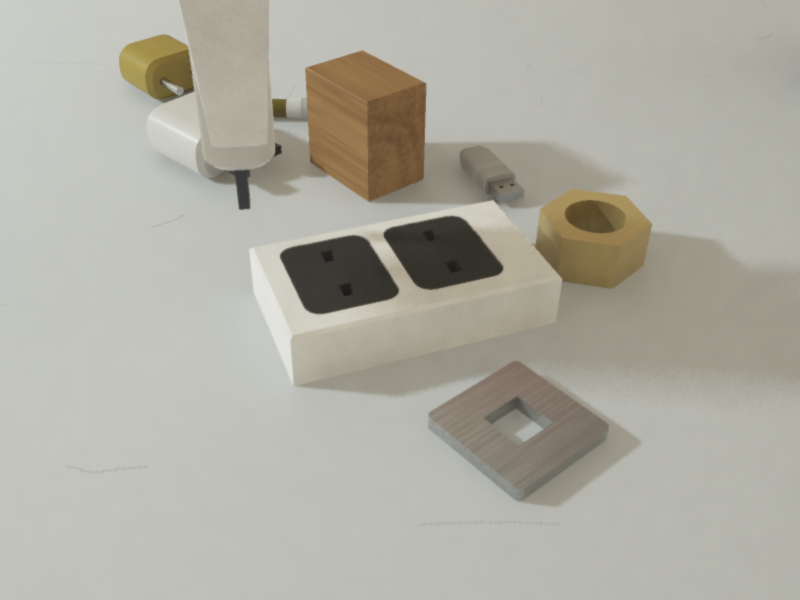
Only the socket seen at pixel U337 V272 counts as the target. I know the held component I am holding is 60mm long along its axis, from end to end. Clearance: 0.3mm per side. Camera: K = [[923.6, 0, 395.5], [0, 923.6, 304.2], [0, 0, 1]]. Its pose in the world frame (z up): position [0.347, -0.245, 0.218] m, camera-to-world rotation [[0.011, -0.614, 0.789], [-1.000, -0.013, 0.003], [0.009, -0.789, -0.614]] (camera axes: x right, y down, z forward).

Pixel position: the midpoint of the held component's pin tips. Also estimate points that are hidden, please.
(244, 189)
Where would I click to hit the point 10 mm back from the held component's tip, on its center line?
(242, 165)
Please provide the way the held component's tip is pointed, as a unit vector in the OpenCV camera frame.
[-0.01, 0.79, 0.61]
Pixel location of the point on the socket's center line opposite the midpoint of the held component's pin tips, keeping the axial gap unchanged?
(335, 214)
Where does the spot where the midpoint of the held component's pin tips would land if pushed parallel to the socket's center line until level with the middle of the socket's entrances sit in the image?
(250, 246)
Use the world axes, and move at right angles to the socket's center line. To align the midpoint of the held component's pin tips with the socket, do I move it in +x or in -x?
-x
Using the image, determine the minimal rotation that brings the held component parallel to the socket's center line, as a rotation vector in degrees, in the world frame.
[0, 0, 0]
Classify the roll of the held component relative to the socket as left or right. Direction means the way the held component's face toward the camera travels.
left
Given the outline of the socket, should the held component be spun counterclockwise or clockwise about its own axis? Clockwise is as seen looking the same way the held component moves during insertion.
counterclockwise
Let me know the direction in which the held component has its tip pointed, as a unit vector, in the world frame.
[0.00, 0.00, -1.00]
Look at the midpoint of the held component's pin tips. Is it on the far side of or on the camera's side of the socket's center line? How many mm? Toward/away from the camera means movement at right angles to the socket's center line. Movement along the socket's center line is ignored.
20.3 mm to the far side
